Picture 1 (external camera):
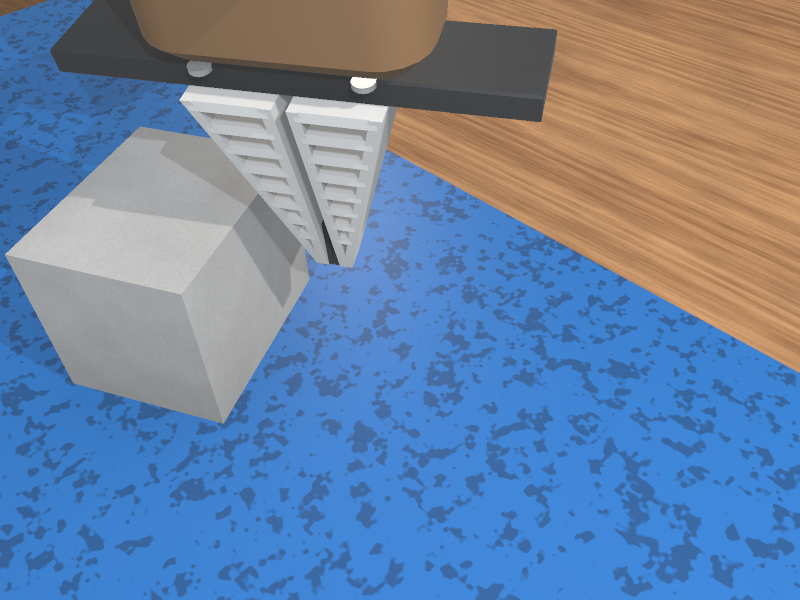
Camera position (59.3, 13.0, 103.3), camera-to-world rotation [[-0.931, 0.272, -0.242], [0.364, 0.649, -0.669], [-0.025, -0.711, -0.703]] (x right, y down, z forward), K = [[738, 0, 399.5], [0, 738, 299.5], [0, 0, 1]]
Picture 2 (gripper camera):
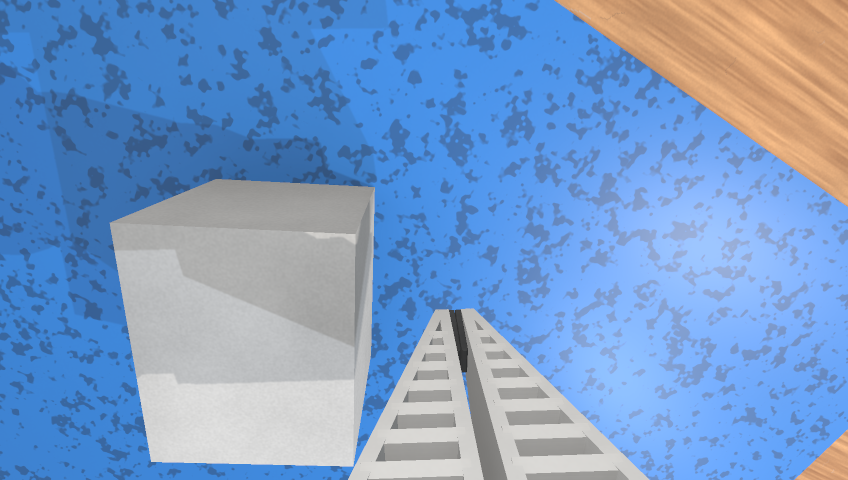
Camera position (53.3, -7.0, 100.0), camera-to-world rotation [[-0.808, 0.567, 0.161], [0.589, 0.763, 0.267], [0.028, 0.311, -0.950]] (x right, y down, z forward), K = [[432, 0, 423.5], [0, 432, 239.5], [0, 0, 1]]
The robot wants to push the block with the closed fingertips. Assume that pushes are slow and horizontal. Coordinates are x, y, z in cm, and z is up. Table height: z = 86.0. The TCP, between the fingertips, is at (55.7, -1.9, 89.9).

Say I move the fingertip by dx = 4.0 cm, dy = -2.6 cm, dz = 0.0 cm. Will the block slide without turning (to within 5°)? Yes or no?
Yes
